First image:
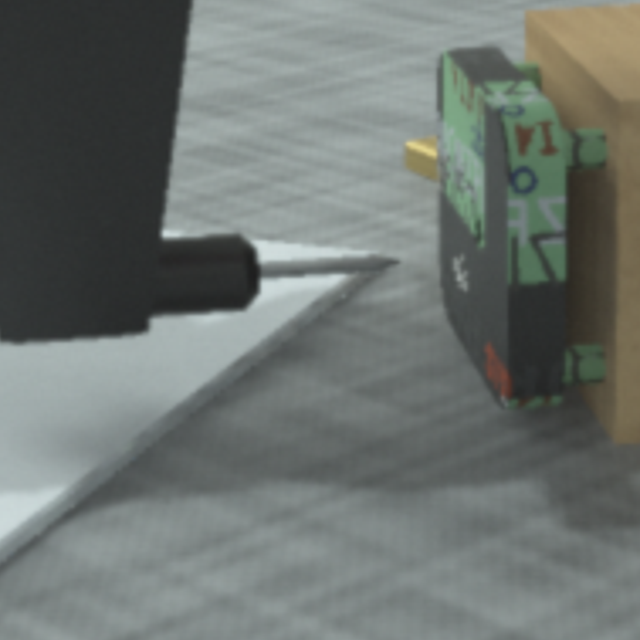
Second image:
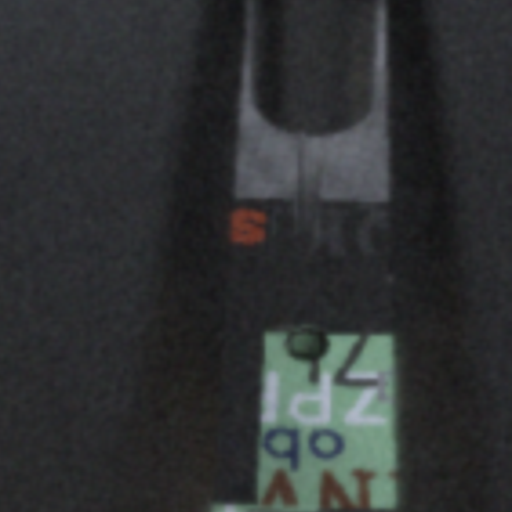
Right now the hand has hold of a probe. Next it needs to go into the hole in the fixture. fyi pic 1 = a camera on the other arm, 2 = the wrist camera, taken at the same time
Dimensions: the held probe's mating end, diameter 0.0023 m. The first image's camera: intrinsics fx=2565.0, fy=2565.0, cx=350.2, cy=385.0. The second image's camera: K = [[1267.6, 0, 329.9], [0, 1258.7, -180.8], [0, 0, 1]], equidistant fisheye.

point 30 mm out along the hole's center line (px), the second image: [314, 125]
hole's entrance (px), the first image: [478, 231]
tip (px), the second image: [307, 253]
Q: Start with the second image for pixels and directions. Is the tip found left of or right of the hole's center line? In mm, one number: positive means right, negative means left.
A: -0.2
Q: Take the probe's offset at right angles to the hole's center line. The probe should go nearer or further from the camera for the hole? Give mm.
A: Nearer, 3.3 mm.
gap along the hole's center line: 10.1 mm
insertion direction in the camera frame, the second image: [-0.03, 0.87, 0.49]
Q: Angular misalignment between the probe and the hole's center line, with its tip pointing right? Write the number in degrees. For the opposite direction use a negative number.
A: 0.0
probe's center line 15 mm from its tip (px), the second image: [311, 141]
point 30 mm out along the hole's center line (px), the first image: [246, 248]
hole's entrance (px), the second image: [306, 344]
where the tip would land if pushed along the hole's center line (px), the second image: [305, 318]
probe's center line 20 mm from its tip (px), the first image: [246, 271]
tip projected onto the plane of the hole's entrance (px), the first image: [478, 255]
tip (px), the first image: [401, 261]
